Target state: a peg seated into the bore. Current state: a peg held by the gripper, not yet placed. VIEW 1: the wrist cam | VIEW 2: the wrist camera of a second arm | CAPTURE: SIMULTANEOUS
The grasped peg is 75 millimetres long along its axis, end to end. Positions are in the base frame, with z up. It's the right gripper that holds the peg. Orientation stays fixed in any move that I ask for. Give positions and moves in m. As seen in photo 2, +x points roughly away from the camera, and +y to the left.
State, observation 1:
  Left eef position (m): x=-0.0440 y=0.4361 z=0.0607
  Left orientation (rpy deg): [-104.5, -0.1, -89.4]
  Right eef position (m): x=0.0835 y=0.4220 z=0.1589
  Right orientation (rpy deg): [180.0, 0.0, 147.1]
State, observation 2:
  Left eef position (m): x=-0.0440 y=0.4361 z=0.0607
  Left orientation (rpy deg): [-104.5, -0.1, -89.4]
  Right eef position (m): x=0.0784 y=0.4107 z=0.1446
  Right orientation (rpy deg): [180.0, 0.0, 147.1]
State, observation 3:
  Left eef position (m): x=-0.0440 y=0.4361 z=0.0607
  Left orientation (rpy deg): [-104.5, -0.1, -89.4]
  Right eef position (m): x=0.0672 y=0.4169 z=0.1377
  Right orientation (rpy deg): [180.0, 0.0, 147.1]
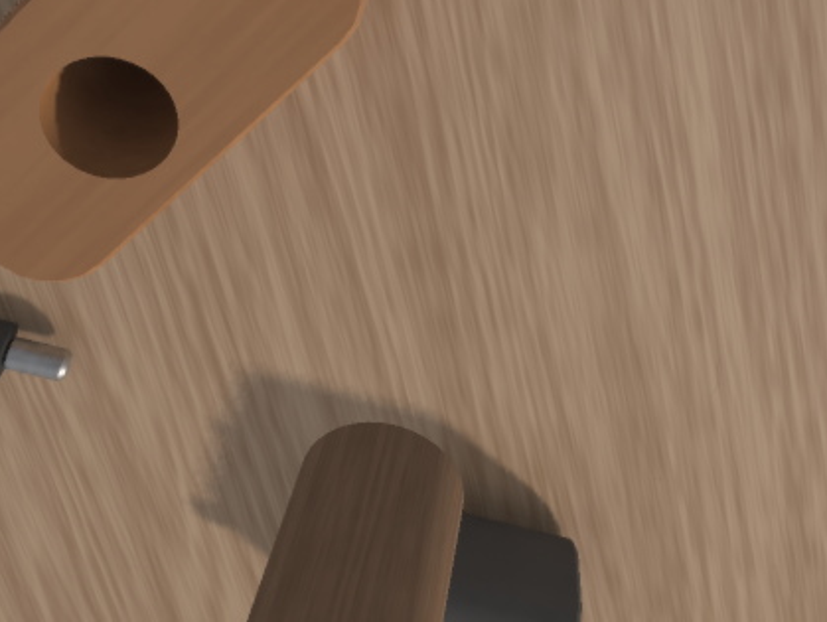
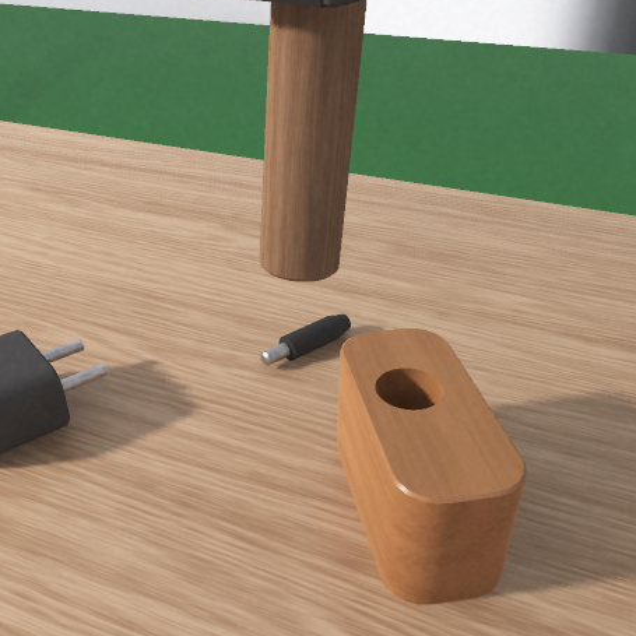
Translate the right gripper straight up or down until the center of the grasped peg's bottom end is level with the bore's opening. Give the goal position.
x=0.0672 y=0.4169 z=0.0851

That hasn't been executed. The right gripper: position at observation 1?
x=0.0835 y=0.4220 z=0.1589

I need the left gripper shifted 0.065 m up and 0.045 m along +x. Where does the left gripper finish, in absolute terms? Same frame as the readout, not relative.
x=0.0010 y=0.4361 z=0.1257
